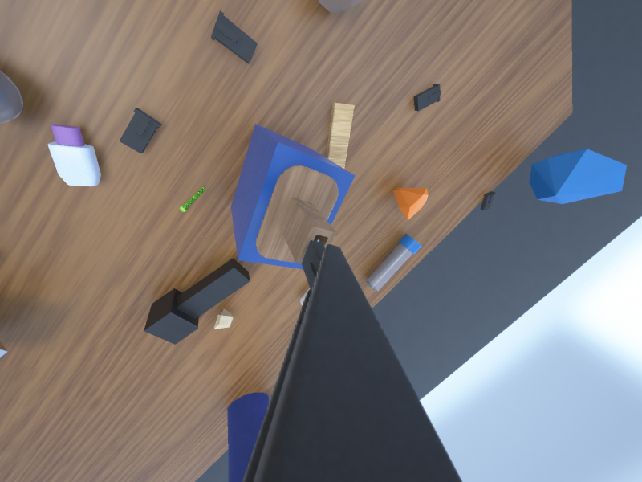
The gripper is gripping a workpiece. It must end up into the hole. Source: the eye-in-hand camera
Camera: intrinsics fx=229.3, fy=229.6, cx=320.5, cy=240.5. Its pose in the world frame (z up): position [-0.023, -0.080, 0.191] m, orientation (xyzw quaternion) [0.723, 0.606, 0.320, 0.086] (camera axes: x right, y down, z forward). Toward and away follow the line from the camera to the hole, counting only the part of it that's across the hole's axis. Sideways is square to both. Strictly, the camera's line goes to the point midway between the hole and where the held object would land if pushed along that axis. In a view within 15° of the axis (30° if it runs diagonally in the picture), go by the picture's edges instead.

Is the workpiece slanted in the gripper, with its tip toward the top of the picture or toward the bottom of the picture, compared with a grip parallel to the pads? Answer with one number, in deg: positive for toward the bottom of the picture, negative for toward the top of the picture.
0
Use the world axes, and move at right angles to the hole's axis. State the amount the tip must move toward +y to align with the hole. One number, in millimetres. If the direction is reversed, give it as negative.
3.5
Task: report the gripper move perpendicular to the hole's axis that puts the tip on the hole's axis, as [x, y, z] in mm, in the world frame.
[1.0, 3.5, 0.0]
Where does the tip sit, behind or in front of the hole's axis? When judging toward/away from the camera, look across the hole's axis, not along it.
in front
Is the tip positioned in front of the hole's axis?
yes
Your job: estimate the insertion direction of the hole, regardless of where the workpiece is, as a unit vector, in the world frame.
[0.00, 0.00, -1.00]
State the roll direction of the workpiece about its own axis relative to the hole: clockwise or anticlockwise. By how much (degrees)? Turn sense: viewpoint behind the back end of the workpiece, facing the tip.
anticlockwise, 5°
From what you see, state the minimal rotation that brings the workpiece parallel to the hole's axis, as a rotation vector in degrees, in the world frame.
[-5, 2, 0]
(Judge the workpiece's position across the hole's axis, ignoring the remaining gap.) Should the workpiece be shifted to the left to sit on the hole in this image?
No
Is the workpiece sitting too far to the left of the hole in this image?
Yes
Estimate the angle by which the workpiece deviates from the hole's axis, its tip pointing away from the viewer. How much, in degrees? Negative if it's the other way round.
4
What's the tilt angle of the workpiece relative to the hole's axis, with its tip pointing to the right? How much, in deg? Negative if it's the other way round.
4
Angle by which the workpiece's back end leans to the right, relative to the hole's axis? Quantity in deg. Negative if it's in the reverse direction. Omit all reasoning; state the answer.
-4
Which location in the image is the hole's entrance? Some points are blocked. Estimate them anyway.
[316, 248]
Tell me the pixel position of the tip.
[311, 253]
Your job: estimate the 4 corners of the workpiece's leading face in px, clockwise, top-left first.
[310, 239], [322, 241], [312, 265], [301, 264]
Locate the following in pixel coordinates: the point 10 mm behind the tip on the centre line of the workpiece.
[317, 267]
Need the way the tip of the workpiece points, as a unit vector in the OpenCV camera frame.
[-0.27, -0.50, 0.82]
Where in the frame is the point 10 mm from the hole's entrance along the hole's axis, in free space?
[325, 261]
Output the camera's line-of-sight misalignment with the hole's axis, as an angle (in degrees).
40°
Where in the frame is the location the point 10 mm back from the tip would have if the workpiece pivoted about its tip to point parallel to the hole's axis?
[320, 267]
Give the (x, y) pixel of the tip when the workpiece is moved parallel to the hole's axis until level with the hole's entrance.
[308, 248]
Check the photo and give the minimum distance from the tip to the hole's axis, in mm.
3.7 mm
